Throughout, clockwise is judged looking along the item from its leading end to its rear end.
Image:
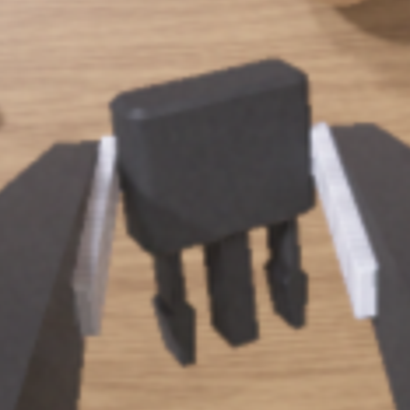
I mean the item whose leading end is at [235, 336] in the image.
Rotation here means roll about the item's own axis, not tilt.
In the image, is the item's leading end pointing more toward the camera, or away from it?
Away
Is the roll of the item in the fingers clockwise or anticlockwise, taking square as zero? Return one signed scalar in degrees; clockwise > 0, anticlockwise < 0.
24
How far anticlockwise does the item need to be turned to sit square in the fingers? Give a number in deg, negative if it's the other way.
24
